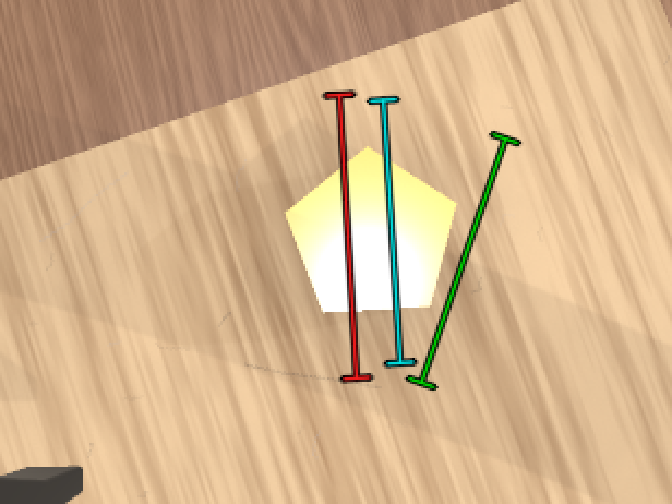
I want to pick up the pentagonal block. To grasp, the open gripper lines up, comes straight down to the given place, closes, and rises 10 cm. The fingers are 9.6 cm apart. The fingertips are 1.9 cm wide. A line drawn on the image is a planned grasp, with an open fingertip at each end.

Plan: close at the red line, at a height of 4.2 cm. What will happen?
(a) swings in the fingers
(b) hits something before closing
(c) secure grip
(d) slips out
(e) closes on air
e
